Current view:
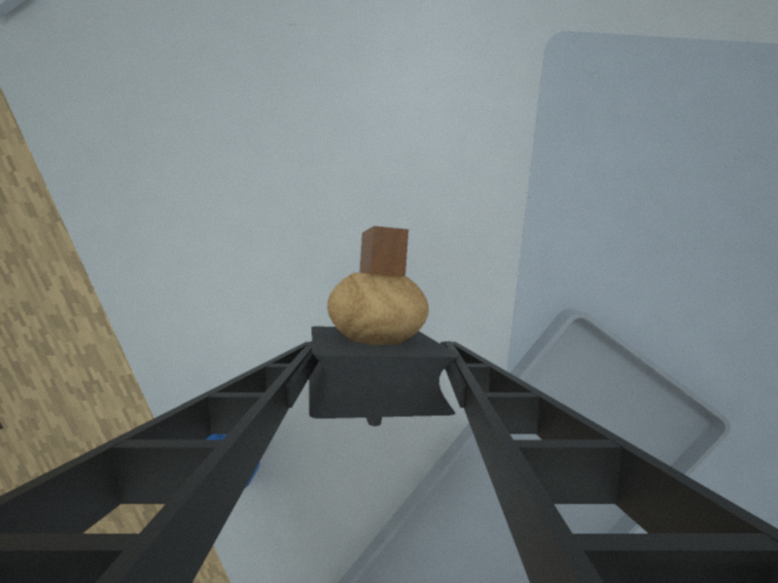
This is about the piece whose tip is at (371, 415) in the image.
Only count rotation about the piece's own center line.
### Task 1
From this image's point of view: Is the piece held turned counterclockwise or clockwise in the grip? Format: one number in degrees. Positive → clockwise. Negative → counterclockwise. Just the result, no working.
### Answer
-13
